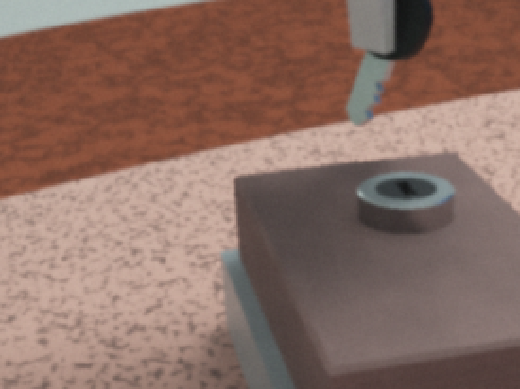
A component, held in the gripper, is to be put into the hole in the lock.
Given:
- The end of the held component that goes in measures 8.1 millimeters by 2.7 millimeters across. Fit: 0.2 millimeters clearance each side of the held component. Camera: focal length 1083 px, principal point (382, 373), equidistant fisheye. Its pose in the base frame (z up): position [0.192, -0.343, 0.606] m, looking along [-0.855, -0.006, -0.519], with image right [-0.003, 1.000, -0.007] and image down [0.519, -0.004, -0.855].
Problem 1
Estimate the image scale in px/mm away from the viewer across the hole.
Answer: 1.6
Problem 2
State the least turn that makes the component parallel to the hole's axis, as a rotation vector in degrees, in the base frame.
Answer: [19, 5, 0]
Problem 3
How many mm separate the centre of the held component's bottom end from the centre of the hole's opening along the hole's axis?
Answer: 4.0 mm
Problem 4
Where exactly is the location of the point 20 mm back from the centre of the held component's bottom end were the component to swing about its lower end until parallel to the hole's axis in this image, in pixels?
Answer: (355, 49)
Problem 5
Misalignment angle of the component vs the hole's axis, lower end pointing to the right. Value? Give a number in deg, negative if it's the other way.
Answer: -19.4
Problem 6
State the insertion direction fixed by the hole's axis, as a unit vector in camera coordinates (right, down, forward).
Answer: [0.01, 0.85, 0.52]
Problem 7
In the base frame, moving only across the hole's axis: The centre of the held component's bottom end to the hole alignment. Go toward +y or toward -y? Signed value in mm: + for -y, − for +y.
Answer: -12.1
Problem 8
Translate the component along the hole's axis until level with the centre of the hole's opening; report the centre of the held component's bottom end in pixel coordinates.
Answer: (357, 138)
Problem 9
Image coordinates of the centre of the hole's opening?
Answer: (406, 188)
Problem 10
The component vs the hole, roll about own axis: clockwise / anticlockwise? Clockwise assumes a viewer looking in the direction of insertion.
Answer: Anticlockwise
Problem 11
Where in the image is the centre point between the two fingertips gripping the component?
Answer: (387, 43)
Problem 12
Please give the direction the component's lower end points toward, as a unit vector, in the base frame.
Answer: [0.09, -0.33, -0.94]
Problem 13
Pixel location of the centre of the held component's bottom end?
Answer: (357, 124)
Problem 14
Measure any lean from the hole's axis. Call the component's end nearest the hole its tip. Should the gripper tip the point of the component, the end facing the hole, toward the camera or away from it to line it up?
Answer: Away from it
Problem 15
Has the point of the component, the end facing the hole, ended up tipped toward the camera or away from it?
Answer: Toward the camera
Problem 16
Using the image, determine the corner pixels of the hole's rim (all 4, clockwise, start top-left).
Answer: (394, 182), (407, 181), (418, 194), (405, 195)
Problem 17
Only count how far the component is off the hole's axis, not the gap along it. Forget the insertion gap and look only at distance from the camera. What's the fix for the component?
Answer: Move it toward the camera.
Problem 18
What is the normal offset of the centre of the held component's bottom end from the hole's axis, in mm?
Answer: 37.7
